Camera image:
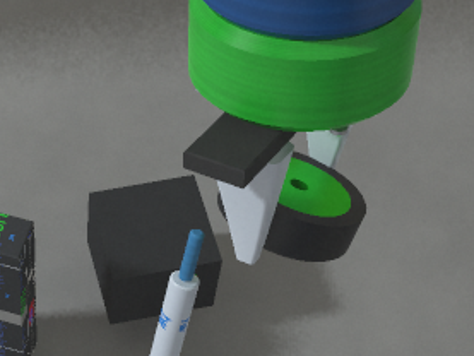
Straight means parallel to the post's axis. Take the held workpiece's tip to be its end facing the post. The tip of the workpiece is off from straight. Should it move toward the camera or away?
away
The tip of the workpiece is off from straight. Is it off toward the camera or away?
toward
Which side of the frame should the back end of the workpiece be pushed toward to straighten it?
Left
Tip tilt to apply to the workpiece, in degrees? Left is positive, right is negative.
-6.4°
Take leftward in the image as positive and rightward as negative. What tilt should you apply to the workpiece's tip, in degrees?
-6.4°
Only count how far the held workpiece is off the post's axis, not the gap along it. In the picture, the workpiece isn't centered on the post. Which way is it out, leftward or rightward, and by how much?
Rightward, 24 mm
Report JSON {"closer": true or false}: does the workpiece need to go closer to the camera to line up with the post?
{"closer": false}
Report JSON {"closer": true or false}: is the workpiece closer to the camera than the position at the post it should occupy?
{"closer": true}
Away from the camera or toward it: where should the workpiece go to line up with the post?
Away from it
